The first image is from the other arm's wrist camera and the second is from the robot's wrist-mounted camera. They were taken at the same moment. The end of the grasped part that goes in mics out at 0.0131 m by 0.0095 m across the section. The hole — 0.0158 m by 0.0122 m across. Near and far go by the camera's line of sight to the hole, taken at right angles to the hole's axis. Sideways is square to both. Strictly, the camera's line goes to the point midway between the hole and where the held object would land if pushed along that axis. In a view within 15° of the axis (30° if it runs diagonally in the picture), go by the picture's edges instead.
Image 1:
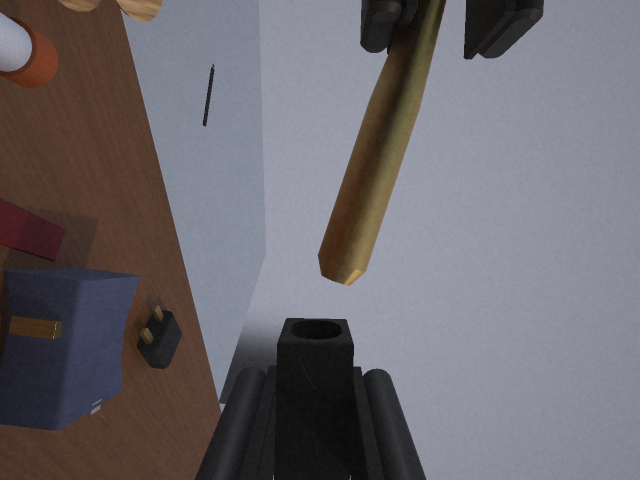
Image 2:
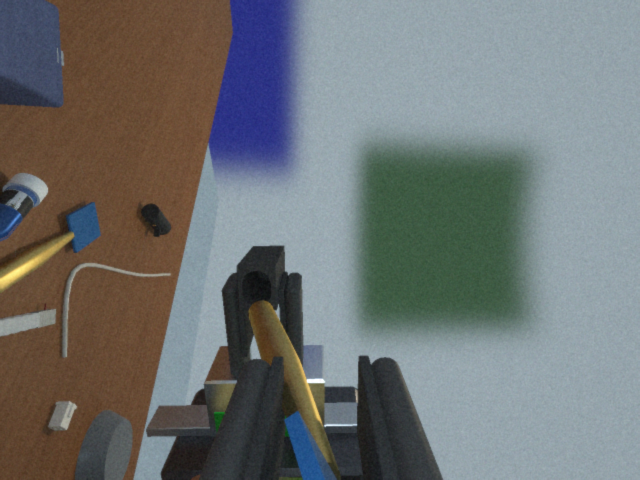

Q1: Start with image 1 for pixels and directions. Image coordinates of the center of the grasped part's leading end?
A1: [335, 280]
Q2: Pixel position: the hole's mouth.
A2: [316, 328]
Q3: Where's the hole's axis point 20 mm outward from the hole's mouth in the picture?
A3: [318, 245]
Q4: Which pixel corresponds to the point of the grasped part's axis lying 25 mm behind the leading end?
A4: [370, 174]
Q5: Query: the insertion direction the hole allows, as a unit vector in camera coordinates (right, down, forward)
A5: [-0.03, 1.00, 0.04]
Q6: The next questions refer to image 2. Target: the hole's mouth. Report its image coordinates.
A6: [256, 288]
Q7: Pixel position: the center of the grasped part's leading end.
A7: [261, 312]
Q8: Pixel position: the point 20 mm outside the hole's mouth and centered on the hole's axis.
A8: [247, 307]
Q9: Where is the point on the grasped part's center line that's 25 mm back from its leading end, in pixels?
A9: [272, 339]
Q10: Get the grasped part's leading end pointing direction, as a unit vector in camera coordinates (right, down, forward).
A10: [-0.32, -0.15, 0.93]
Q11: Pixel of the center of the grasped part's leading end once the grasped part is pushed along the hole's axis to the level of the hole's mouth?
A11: [266, 300]
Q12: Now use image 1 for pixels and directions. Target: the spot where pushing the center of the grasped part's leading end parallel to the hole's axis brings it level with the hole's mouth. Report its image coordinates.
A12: [333, 336]
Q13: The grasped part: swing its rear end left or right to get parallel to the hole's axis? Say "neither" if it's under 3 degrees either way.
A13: Left
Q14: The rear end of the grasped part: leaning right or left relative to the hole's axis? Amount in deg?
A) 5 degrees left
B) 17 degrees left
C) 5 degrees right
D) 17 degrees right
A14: D
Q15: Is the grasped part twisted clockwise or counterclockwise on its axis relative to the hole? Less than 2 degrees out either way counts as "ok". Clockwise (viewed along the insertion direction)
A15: Counterclockwise
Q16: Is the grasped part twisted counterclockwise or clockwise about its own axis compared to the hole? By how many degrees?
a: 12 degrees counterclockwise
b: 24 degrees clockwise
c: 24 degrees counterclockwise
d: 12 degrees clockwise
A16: c
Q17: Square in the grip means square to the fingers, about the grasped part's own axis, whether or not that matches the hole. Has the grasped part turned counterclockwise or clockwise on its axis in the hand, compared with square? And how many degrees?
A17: 25 degrees counterclockwise
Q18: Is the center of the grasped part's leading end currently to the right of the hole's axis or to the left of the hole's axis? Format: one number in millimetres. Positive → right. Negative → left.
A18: 4
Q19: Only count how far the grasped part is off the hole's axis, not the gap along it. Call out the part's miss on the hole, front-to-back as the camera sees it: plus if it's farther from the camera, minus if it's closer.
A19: -5 mm
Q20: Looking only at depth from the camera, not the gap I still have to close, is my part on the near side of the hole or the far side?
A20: It's on the near side.
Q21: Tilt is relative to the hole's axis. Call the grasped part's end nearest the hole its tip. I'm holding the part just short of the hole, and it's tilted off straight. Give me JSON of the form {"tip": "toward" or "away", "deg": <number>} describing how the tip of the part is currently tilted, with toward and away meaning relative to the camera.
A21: {"tip": "toward", "deg": 3}
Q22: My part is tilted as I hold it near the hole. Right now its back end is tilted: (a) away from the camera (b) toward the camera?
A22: a
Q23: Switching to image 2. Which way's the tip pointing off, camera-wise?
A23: Away from the camera.
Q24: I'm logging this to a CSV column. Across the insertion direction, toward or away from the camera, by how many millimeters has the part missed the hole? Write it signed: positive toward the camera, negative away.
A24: -3
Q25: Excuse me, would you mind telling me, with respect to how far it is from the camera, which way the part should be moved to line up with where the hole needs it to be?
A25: Nearer the camera
